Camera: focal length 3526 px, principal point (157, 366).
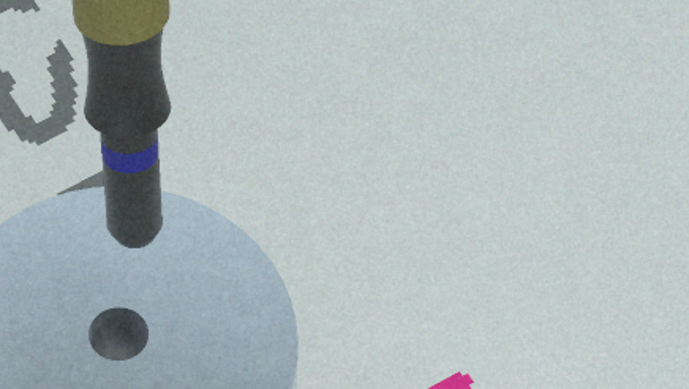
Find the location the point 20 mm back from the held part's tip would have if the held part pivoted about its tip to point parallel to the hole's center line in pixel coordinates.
(129, 106)
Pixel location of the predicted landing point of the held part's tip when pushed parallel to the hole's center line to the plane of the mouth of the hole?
(140, 335)
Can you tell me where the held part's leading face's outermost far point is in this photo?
(134, 220)
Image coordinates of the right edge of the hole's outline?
(148, 332)
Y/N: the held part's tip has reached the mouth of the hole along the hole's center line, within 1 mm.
No
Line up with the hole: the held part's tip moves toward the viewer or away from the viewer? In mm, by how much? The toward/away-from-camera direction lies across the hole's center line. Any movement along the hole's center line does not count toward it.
0 mm
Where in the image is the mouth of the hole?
(118, 334)
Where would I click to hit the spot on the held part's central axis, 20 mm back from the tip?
(123, 51)
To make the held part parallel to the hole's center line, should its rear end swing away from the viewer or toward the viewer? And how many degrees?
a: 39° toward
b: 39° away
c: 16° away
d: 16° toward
d
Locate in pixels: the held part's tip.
(135, 234)
